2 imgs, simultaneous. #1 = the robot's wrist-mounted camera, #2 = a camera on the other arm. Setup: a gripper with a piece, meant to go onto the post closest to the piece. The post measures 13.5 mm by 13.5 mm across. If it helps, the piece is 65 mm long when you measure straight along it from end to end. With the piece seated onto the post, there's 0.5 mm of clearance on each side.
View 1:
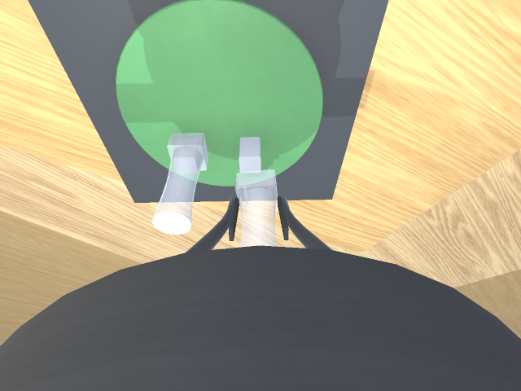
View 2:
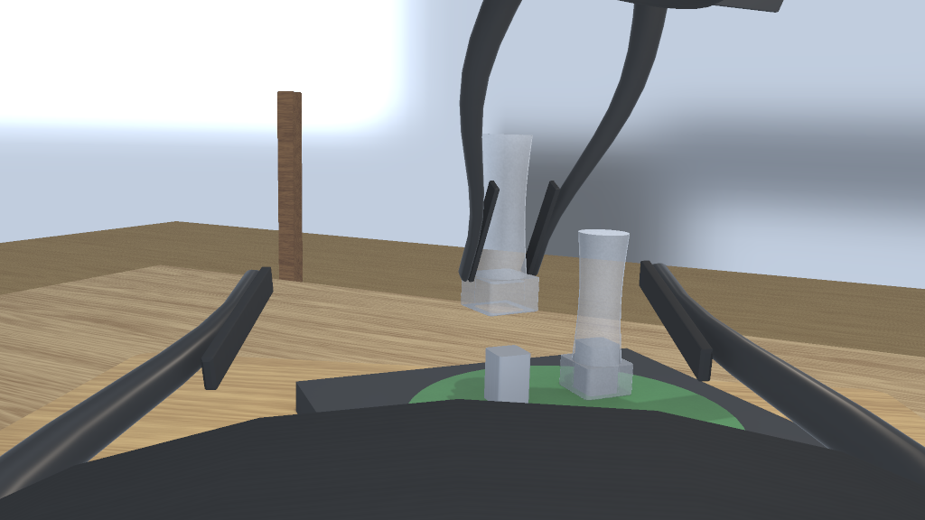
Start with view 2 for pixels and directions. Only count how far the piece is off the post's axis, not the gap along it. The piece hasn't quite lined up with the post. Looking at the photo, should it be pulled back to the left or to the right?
It should be pulled back to the right.
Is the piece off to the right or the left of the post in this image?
The left
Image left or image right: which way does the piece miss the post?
Image left
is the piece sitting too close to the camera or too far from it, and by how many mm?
too close to the camera, 2.3 mm
